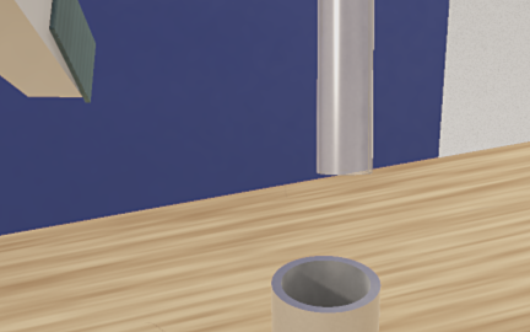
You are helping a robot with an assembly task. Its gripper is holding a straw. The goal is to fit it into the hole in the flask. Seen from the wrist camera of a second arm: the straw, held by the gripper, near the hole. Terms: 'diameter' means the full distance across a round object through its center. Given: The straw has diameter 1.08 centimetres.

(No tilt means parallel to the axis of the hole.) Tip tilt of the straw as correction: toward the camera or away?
As correction, the tip should be tilted 20° away from the camera.

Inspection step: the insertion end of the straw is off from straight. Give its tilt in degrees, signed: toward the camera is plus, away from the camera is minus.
20°

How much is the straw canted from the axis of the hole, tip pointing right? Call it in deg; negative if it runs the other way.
1

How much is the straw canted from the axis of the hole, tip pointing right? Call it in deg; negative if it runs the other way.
1

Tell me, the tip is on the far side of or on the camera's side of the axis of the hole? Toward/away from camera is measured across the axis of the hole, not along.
Far side

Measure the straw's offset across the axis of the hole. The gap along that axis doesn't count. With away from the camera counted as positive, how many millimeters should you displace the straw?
-3.0 mm
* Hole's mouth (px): [325, 282]
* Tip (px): [344, 172]
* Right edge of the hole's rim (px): [370, 284]
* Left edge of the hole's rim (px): [281, 281]
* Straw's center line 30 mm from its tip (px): [345, 17]
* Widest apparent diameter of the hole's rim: 89 px
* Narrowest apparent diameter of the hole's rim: 47 px
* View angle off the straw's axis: 85°
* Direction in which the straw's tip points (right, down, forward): [0.00, 1.00, 0.08]
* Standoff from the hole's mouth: 23.3 mm
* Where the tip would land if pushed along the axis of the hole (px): [342, 275]
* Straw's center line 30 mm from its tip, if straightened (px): [348, 23]
